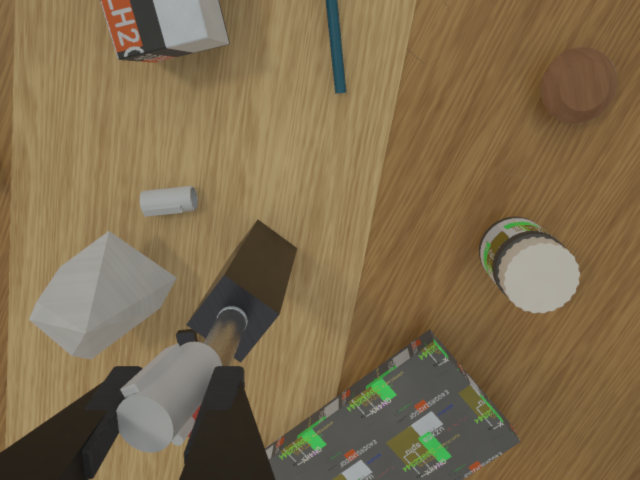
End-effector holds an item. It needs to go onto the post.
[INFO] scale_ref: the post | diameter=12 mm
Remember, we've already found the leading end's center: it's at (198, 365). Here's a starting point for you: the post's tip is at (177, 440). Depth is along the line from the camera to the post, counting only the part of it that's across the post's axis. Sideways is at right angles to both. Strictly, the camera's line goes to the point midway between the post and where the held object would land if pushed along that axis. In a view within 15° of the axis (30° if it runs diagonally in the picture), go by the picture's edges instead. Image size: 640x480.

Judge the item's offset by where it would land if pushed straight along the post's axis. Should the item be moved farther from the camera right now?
Yes
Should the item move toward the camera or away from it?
away
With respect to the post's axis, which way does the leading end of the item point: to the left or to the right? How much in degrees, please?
Right, 10°
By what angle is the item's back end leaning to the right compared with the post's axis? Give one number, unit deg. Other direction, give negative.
-10
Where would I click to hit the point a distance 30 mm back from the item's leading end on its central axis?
(145, 423)
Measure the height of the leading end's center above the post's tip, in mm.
1.5 mm
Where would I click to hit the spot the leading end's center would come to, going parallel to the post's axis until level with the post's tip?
(199, 363)
